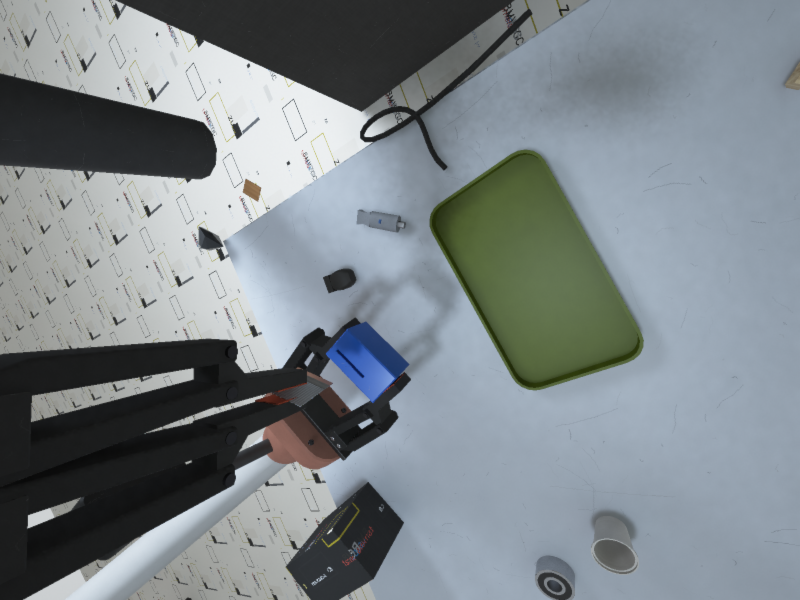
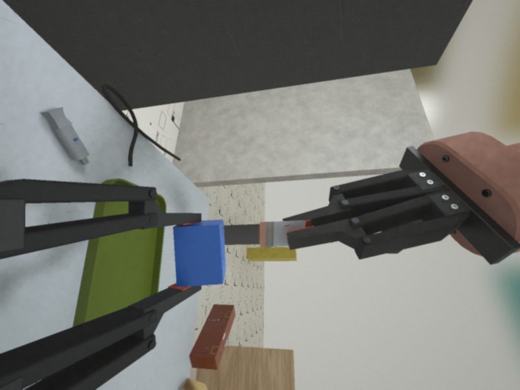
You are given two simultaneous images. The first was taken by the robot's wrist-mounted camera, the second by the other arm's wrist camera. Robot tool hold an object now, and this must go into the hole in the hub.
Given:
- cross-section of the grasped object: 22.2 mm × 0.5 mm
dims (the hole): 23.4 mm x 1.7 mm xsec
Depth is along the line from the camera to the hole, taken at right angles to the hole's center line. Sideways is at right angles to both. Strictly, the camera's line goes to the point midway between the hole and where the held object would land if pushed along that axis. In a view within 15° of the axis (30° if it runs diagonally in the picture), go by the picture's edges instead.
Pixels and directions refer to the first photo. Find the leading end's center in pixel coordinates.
(315, 375)

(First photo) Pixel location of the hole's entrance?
(350, 363)

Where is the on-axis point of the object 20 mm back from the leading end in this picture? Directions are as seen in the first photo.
(294, 387)

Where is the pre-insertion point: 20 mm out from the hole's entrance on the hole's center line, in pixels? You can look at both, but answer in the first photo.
(335, 372)

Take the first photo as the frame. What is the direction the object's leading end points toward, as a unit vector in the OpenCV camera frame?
[0.27, -0.10, 0.96]

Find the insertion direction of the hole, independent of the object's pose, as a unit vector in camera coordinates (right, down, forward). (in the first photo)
[0.27, -0.08, 0.96]

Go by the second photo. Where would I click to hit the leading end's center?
(259, 235)

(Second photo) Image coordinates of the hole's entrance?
(222, 243)

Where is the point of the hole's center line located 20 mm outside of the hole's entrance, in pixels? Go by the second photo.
(249, 242)

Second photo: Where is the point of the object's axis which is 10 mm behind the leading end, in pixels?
(273, 234)

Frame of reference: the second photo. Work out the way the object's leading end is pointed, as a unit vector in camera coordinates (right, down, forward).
[-1.00, 0.03, -0.05]

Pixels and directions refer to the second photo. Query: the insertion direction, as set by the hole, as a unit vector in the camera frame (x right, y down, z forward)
[-1.00, 0.04, -0.06]

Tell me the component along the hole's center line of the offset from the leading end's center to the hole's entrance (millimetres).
27.1

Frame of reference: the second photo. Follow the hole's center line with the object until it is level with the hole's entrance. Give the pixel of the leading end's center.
(221, 237)

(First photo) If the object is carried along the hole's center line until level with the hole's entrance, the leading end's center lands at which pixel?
(336, 362)

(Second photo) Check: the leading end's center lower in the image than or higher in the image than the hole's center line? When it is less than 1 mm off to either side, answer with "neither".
higher

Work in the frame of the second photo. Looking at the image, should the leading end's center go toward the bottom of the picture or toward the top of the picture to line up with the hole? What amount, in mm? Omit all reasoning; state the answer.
4.7 mm down

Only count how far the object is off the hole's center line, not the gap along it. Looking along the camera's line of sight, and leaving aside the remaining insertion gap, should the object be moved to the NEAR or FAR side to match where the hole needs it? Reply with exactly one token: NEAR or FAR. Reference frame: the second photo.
FAR

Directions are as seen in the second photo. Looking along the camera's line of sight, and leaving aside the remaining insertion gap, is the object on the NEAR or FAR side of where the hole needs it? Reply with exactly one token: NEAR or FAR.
NEAR

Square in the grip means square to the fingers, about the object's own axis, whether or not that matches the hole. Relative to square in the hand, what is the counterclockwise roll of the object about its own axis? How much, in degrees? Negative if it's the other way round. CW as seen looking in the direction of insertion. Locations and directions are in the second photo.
-20

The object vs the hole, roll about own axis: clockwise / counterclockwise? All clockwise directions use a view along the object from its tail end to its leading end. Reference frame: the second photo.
counterclockwise

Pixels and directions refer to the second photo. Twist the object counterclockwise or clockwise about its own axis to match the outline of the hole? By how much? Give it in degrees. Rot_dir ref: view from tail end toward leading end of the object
24 degrees clockwise
